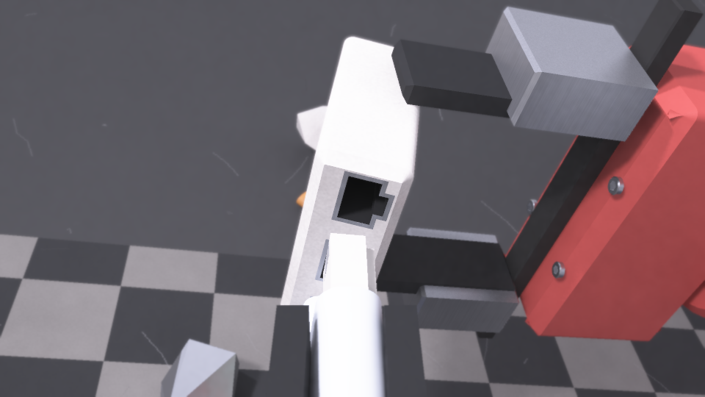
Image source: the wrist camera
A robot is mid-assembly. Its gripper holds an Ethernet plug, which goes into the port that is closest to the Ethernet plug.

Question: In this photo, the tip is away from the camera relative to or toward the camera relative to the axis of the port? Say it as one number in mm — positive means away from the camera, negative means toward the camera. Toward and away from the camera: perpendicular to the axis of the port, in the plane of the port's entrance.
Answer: -0.8

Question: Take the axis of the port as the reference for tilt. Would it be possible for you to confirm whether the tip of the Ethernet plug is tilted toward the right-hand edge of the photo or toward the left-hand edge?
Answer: It is tilted toward the left-hand edge.

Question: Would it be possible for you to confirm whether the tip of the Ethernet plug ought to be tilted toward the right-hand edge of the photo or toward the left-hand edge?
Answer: It ought to be tilted toward the right-hand edge.

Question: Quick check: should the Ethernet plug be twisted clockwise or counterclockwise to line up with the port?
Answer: clockwise

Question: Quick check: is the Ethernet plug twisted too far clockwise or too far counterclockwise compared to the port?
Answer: counterclockwise

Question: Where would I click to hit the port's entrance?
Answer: [359, 201]

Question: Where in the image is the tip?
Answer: [343, 254]

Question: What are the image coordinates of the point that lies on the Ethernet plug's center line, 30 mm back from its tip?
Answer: [346, 391]

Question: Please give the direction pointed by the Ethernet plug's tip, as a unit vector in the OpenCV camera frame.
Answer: [-0.02, -0.69, 0.73]

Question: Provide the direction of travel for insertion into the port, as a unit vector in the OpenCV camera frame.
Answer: [0.12, -0.66, 0.74]

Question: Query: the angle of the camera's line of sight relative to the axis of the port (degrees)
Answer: 42.5 degrees

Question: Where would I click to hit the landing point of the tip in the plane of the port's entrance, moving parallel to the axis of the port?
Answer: [354, 197]
